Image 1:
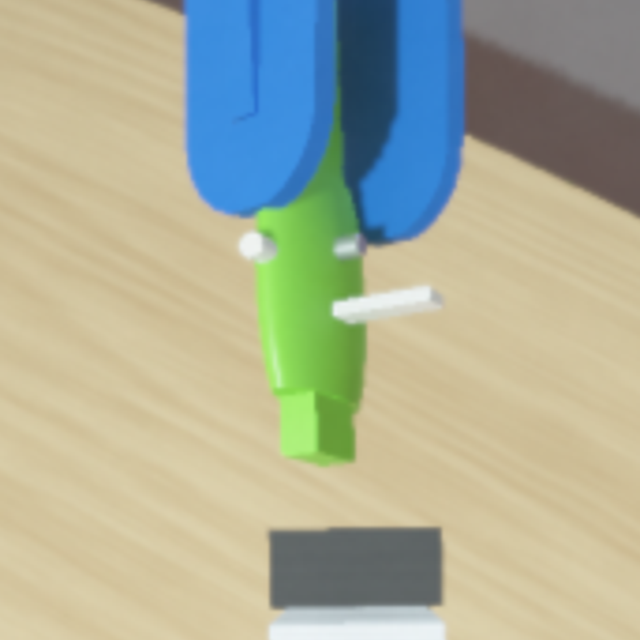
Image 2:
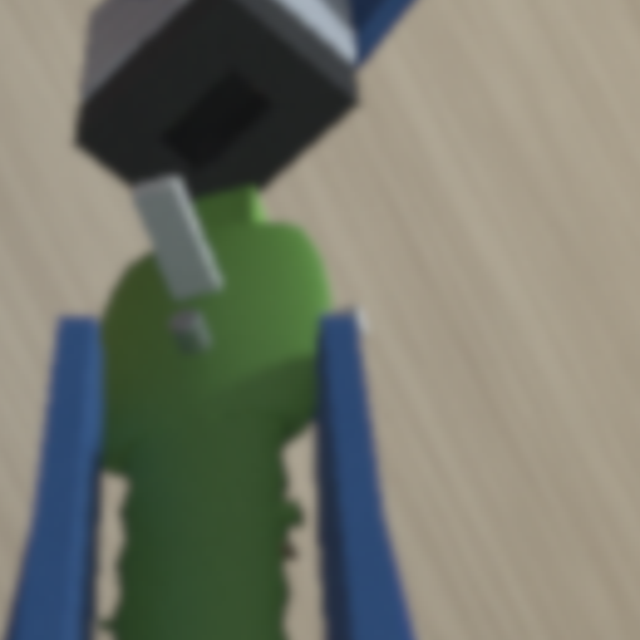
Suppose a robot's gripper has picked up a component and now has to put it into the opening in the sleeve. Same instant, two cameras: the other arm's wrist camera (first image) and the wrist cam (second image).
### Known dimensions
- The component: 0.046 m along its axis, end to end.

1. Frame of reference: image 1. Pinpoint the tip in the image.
(319, 459)
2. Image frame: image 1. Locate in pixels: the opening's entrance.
(352, 534)
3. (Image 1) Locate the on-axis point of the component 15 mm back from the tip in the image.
(313, 288)
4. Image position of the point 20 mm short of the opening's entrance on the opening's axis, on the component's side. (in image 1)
(348, 295)
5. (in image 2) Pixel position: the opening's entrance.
(215, 124)
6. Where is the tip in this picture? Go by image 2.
(214, 214)
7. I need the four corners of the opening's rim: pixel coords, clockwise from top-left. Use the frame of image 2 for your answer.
(157, 142), (232, 71), (274, 106), (199, 175)
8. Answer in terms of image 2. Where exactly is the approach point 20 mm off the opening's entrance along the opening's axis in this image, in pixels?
(215, 273)
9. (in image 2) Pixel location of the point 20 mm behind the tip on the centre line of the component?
(207, 393)
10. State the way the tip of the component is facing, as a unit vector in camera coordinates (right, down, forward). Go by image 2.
[0.00, -0.65, 0.76]
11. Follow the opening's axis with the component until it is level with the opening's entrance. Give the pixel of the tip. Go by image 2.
(214, 168)
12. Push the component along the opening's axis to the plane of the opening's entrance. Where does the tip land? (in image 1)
(321, 537)
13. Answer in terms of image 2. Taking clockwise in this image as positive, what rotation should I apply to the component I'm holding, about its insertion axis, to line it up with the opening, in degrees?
-28.5°
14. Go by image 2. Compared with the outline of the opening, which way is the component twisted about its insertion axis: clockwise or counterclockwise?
It's twisted clockwise.
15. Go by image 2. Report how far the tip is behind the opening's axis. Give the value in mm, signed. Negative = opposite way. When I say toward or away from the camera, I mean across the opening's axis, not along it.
+3.8
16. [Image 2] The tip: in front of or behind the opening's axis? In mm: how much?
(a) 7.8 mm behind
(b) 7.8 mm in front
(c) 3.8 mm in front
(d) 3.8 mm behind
d
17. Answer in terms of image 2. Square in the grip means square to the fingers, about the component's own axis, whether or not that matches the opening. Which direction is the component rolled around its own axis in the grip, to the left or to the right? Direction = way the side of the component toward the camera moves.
left
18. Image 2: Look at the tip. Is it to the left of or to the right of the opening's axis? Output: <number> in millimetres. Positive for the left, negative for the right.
+0.1
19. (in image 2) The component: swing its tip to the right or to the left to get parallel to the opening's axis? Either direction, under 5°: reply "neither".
neither
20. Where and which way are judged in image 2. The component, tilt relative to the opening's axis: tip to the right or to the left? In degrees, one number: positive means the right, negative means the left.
+1.3
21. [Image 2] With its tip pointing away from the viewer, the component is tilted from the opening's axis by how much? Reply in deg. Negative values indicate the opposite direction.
-3.3
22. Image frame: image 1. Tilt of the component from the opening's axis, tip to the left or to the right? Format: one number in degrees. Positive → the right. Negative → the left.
+1.3
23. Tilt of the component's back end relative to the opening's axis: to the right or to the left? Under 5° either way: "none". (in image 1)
none
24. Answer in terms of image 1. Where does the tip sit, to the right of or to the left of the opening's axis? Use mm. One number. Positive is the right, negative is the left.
-2.6
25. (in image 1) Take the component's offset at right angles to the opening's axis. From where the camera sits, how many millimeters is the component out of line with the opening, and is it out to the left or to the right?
2.6 mm, to the left
